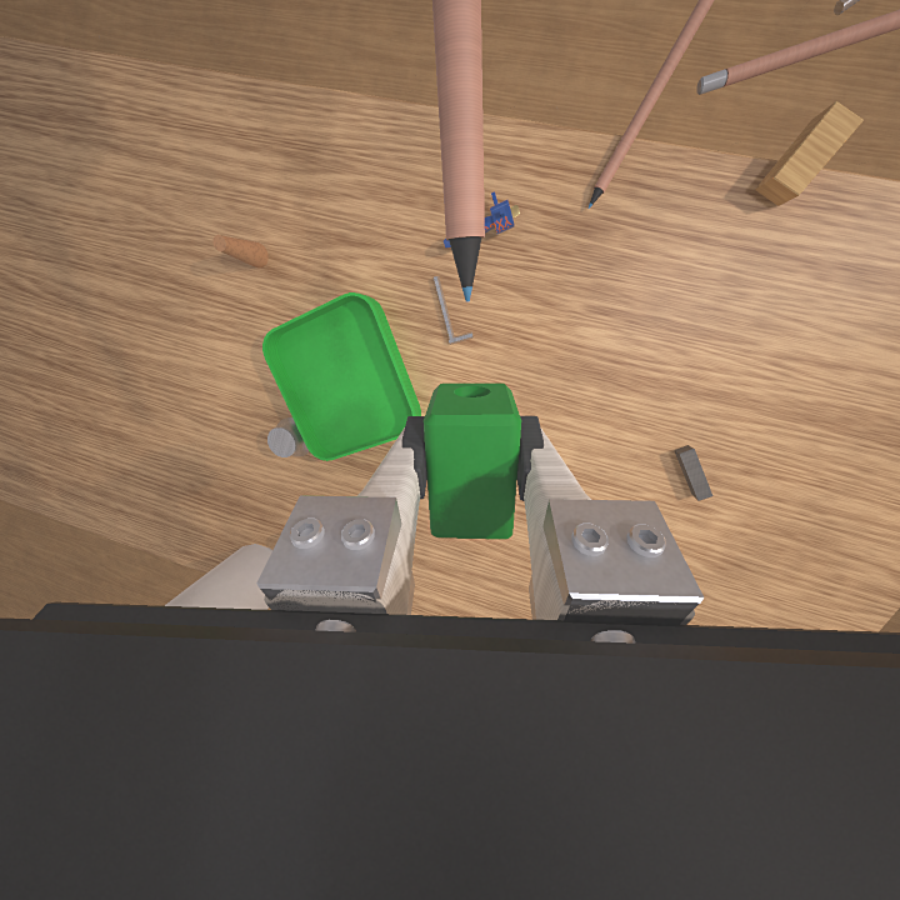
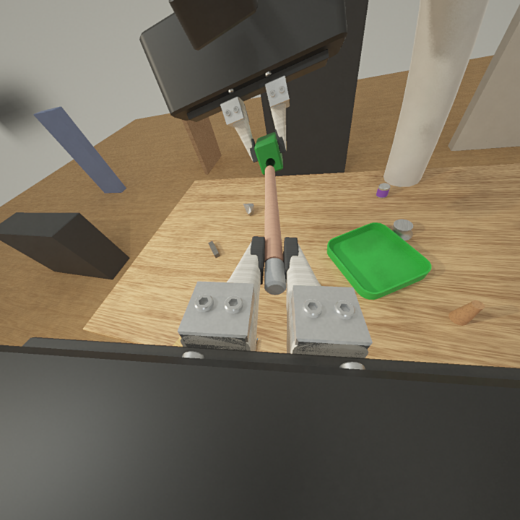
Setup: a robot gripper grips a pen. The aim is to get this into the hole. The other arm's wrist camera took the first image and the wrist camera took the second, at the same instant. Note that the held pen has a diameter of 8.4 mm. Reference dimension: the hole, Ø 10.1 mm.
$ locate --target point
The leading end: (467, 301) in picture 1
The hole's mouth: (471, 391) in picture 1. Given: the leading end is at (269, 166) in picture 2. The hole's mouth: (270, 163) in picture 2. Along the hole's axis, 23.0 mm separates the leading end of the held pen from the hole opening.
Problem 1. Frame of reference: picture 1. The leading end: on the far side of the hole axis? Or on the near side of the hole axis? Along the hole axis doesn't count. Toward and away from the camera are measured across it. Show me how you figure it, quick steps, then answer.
Picture 1: leading end at (467, 301), hole at (471, 391)
Picture 2: leading end at (269, 166), hole at (270, 163)
Let g be the gap along the axis, d the offset away from picture 1's camera, and s the offset to the right in picture 1
s ≈ -1.1 mm
In picture 1 it looks 20.6 mm out along the axis: 0.95 g + 0.3 d = 20.6
In picture 2 it looks 2.3 mm out along the axis: 0.29 g + 0.89 d + 0.35 s = 2.3
Solving: g = 23.1 mm, d = -4.5 mm
Answer: Near side
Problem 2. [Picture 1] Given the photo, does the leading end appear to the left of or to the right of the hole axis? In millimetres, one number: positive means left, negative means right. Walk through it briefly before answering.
Leading end at (467, 301), hole at (471, 391)
Gap along the axis ≈ 23.0 mm
Pushed straight in, it lands at (467, 396)
Its miss has a component of 4.1 px left
Scale that way ≈ 3.72 px/mm
Offset = 4.1 / 3.72 = 1.1 mm
Answer: 1.1
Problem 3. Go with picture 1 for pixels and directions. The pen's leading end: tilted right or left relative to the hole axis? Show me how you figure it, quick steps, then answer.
Leading end at (467, 301)
30 mm back along its center line: (461, 134)
If it were straight, that would be at (467, 133)
The difference has a component of 6.1 px left
At about 5.16 px/mm, that's 6.1 / 5.16 = 1.2 mm
Its rear end leans asin(1.2 / 30) = 2° that way, so its leading end points right
Answer: Right
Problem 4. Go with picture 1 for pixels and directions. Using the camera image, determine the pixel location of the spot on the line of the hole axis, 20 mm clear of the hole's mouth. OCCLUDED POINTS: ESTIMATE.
(472, 313)
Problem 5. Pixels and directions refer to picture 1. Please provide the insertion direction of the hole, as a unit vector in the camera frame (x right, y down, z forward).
[0.02, 0.89, 0.46]
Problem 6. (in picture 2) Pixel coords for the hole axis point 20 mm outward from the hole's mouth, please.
(270, 170)
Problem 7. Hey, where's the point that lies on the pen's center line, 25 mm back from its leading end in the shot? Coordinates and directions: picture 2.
(270, 175)
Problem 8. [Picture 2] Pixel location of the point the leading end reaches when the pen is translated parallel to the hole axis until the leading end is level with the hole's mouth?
(270, 158)
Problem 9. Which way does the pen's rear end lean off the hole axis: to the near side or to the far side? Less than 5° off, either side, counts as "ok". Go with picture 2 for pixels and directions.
ok
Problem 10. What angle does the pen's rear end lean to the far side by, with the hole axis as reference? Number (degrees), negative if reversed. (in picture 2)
0
